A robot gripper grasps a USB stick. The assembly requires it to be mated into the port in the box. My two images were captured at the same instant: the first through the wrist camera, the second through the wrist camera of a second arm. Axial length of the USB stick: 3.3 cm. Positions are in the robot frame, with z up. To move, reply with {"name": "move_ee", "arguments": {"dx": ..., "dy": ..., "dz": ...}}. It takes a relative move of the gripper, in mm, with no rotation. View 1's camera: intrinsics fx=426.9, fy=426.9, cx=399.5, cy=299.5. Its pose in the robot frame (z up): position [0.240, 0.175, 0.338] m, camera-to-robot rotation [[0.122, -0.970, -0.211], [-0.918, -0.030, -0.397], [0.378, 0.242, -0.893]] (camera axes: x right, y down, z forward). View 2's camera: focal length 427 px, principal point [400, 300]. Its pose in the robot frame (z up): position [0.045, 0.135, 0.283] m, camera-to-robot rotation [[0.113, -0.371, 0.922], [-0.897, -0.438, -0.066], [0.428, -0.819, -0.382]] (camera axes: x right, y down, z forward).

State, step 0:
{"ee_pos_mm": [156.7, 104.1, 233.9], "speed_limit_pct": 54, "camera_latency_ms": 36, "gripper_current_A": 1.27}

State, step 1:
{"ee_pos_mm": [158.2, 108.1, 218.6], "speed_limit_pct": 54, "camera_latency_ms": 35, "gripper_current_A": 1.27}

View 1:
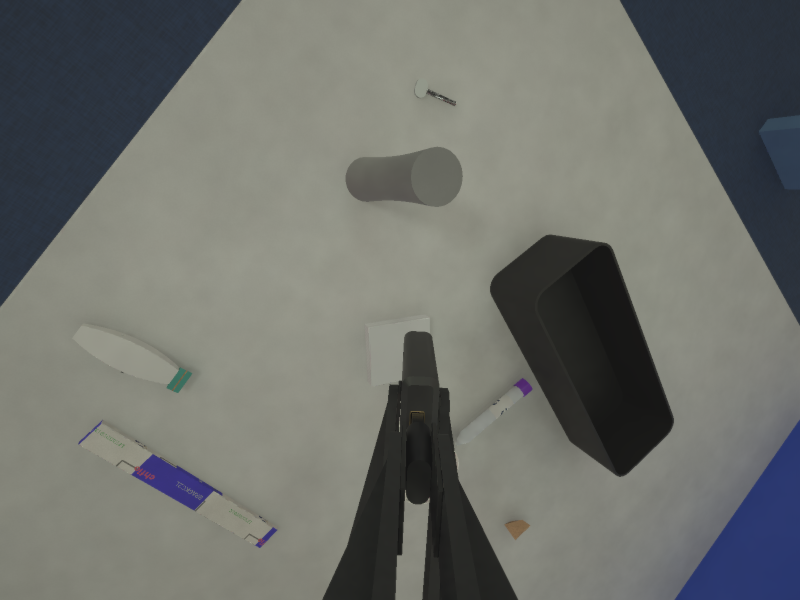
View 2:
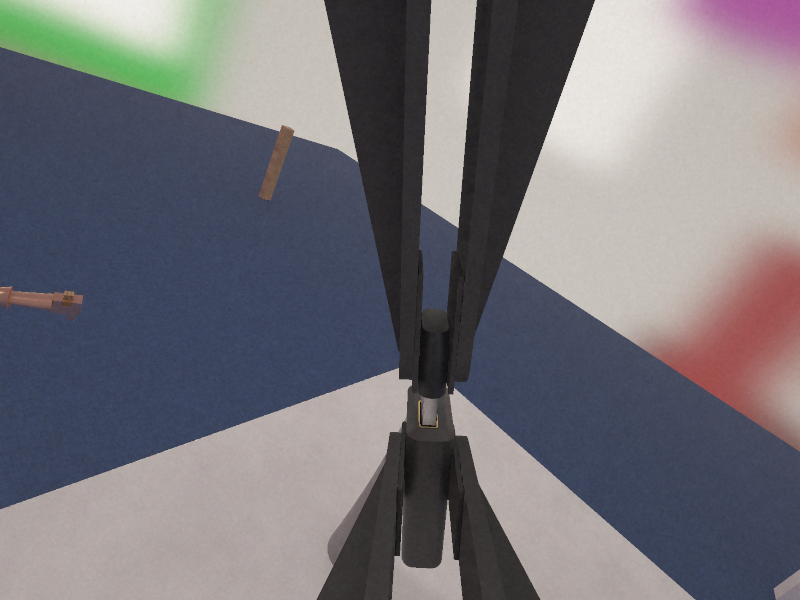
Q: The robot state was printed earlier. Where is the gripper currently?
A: [158.2, 108.1, 218.6]

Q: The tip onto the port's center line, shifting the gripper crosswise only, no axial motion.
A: {"name": "move_ee", "arguments": {"dx": -0.1, "dy": 0.2, "dz": -0.1}}
